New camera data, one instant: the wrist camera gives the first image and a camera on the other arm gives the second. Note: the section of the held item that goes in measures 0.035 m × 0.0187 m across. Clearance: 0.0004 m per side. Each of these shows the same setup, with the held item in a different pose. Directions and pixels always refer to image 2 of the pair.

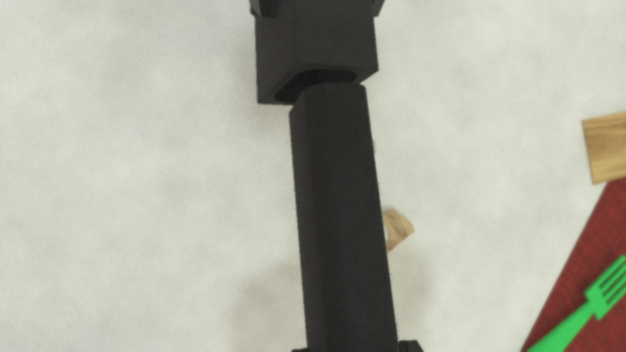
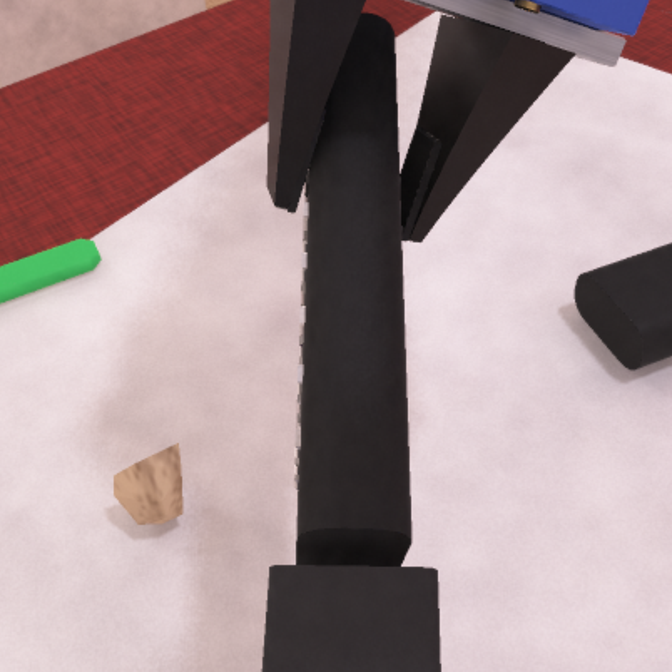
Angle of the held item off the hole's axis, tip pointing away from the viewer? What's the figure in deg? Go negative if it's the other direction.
2
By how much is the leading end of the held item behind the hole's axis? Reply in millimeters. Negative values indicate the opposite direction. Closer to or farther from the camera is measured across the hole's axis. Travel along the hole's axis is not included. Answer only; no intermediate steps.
-5
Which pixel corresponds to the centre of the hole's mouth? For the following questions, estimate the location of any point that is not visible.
(360, 599)

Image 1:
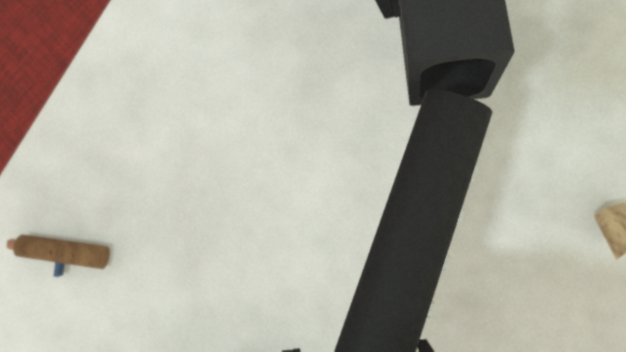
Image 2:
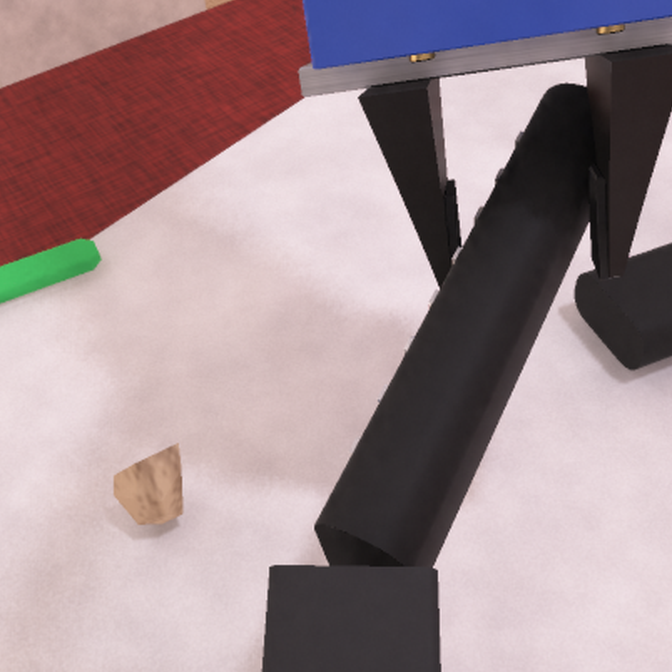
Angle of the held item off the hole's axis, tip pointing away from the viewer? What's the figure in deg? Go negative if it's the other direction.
1
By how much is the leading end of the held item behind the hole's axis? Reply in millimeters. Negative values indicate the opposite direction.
6
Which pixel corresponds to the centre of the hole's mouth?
(360, 599)

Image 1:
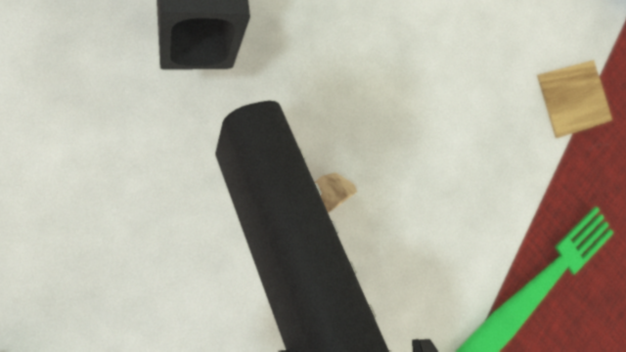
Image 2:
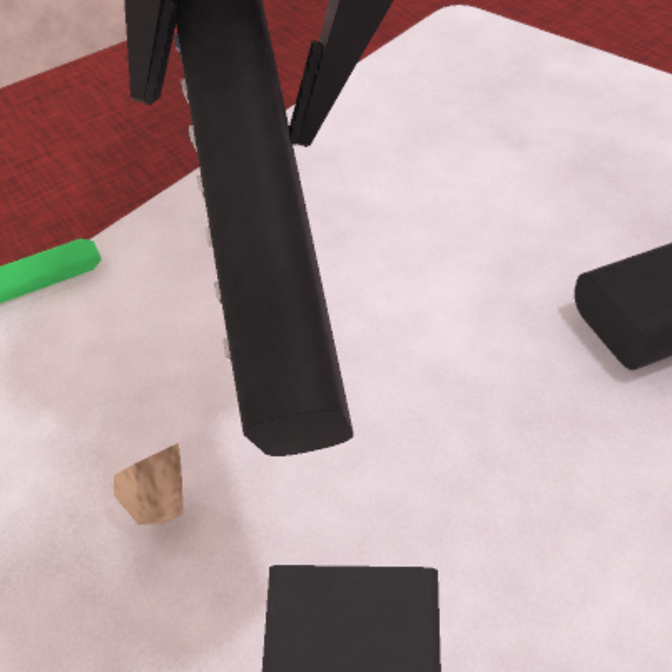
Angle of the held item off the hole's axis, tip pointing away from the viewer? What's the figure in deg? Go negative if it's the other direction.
11
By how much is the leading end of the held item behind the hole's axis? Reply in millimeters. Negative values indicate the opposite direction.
1
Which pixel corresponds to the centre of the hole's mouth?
(360, 599)

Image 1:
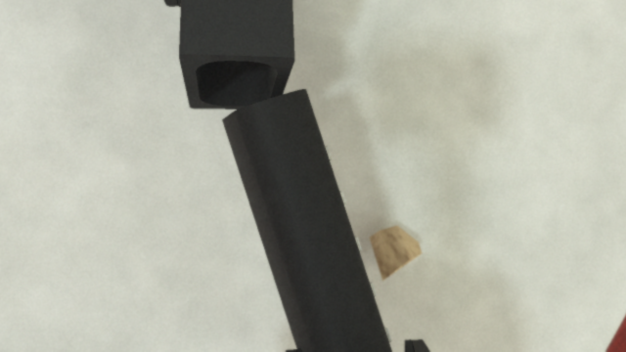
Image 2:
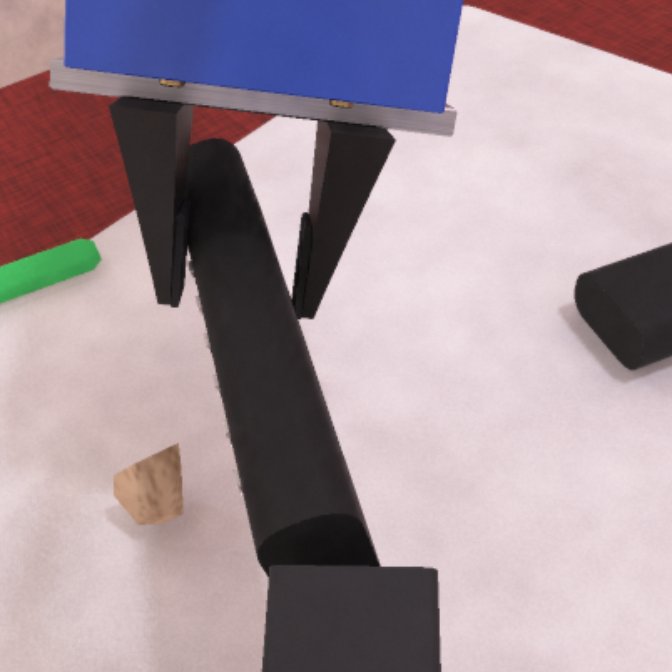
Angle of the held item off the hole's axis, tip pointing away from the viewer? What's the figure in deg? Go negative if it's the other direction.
-14
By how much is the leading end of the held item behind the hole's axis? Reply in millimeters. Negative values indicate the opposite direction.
1
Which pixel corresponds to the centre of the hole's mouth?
(360, 599)

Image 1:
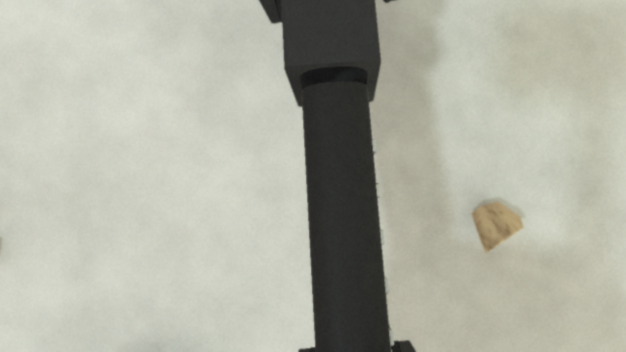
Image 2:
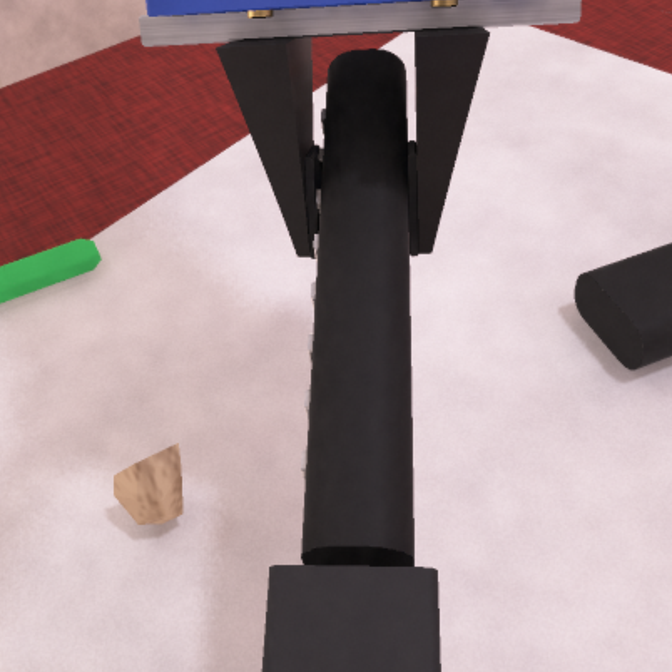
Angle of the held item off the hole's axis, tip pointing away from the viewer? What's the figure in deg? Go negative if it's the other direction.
0
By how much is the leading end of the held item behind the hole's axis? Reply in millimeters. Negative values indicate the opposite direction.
0
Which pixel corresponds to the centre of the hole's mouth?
(360, 599)
